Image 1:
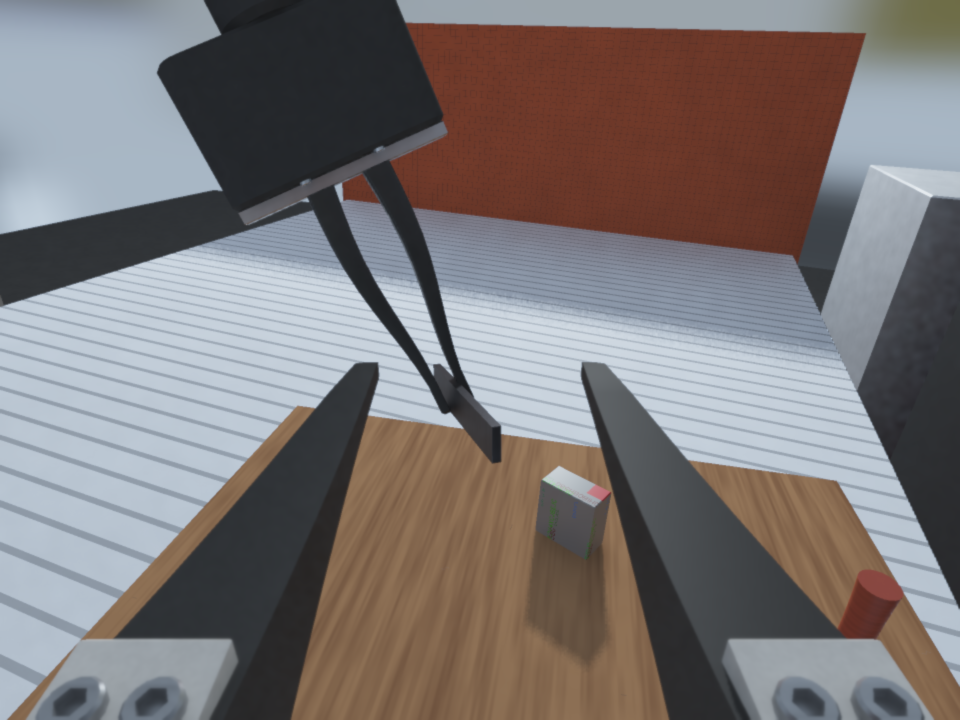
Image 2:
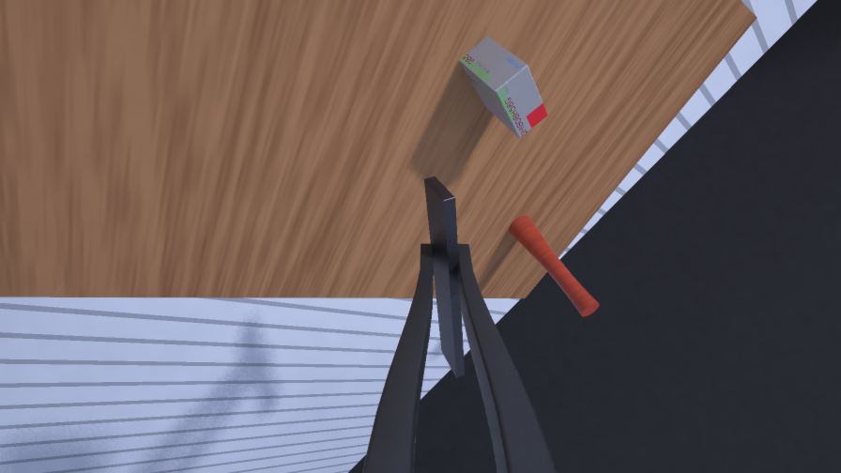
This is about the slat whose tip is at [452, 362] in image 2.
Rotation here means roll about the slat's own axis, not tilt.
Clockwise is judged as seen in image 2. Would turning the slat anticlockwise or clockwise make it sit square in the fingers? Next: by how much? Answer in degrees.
clockwise, 22.7°
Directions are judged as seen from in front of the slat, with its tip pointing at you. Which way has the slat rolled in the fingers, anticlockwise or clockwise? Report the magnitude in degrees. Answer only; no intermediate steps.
clockwise, 22.7°
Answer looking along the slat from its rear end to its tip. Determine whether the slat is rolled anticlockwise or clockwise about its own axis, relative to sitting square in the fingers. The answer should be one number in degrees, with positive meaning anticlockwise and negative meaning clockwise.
22.7
